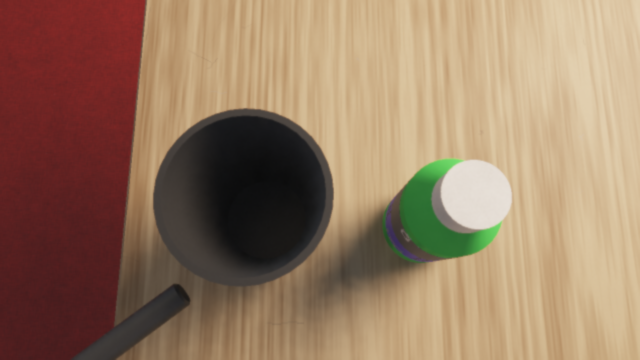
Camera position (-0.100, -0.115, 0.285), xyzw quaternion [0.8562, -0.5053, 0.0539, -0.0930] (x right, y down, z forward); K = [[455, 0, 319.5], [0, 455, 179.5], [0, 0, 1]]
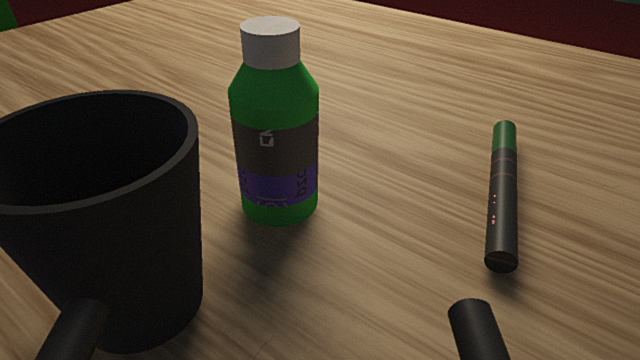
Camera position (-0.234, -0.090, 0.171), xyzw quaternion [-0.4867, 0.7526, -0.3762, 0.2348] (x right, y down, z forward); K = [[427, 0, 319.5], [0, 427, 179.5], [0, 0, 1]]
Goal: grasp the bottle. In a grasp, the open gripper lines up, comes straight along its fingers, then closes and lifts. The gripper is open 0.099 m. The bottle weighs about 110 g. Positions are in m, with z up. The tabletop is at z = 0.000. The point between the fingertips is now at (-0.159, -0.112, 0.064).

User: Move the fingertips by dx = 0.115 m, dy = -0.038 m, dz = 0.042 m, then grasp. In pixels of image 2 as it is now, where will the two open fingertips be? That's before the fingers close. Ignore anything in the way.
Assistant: (158, 28) and (374, 30)

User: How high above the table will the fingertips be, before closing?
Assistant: 0.107 m

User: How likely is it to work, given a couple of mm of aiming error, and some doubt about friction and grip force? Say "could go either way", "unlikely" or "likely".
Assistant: could go either way
